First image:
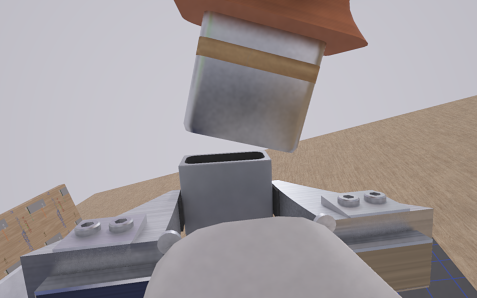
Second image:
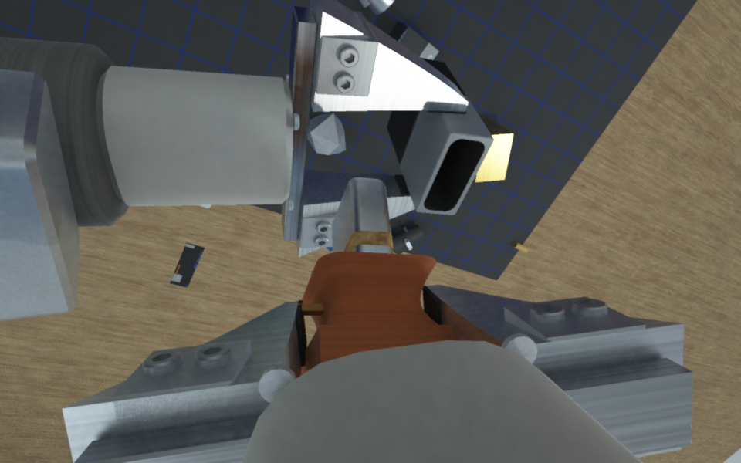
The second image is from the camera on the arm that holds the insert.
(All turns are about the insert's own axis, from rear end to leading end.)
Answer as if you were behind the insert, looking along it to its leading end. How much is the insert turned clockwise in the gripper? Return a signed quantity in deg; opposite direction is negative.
13
